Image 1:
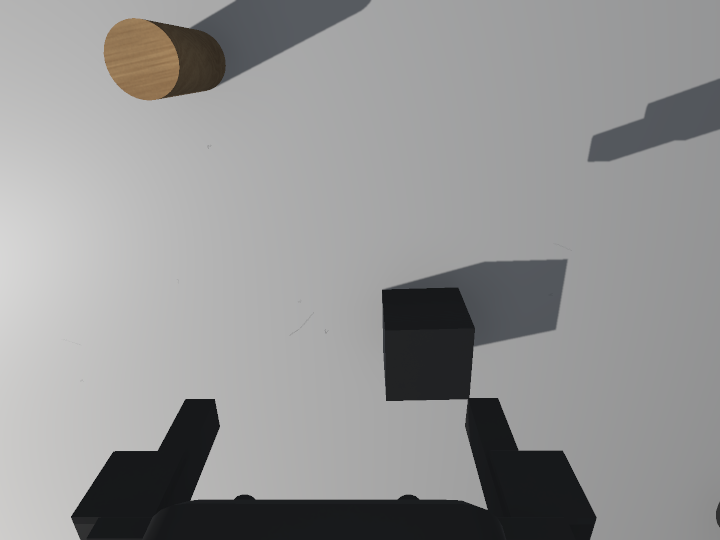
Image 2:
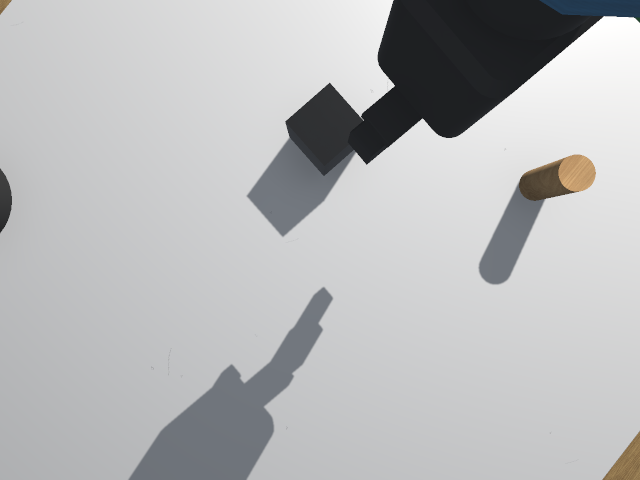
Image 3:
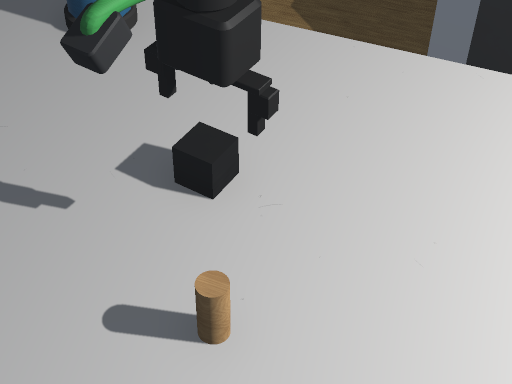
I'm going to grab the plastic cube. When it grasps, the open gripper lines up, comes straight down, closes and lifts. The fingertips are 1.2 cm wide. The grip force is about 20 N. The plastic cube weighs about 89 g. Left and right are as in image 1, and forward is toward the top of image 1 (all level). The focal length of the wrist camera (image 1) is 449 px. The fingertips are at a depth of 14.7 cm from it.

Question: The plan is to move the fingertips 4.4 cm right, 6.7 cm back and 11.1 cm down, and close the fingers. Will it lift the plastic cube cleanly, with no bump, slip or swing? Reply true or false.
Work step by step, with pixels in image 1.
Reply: Open fingertips: (357, 369) and (490, 369)
Their height above the table: 1.9 cm
Way in: clear.
The fingers overlap it by 2.7 cm from their tips.
Width at the pads: 4.5 cm
Once gripped, the pads press on it head-on.
Weight: about 89 g
Center of mass: (423, 341), 2.2 cm horizontally from the middle of where it's gripped
The pads can hold that.
Answer: true

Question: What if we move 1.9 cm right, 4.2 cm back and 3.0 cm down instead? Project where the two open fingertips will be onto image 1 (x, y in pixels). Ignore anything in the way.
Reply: (297, 437) and (487, 437)

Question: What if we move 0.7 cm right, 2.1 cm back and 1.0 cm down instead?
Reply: (253, 434) and (474, 434)

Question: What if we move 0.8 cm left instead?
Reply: (195, 410) and (442, 409)

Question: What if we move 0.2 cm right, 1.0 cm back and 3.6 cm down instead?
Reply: (252, 369) and (450, 368)

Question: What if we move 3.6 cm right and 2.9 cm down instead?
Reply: (333, 358) and (543, 357)

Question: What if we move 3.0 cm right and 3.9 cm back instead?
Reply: (314, 494) and (538, 494)

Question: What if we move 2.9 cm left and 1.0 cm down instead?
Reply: (143, 390) and (375, 389)
